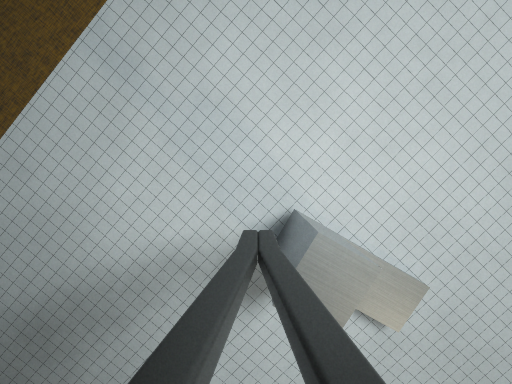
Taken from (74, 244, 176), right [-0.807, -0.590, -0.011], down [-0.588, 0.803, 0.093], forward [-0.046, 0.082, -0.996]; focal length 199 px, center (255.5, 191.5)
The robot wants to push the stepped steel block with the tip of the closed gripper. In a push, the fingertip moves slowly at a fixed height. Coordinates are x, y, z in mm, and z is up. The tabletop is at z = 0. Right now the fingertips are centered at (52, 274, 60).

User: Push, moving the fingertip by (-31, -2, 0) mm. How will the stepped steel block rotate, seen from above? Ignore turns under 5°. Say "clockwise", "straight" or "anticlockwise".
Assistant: straight

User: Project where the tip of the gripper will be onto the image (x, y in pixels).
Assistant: (302, 264)

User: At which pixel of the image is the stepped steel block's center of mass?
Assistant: (326, 266)

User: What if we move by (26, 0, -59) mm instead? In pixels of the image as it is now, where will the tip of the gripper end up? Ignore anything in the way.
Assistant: (234, 199)

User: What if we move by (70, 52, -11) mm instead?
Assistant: (124, 232)
